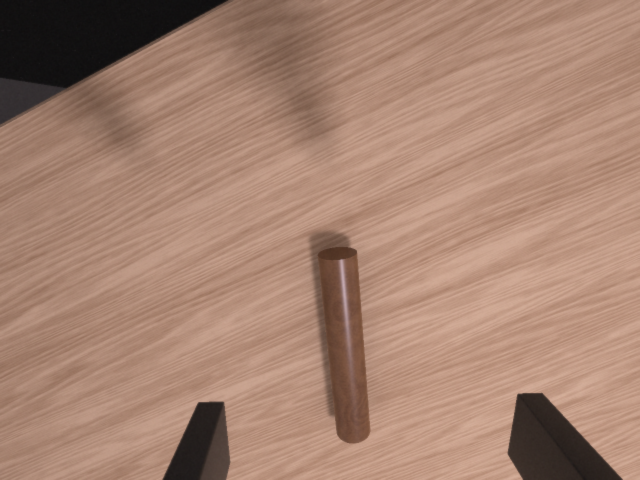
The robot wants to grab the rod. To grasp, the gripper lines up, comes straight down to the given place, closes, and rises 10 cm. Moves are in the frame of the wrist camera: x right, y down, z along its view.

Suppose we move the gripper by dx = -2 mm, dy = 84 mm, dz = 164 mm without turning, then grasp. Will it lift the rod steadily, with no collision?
Yes

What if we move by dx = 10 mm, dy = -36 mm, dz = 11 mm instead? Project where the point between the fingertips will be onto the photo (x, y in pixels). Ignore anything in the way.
(400, 295)
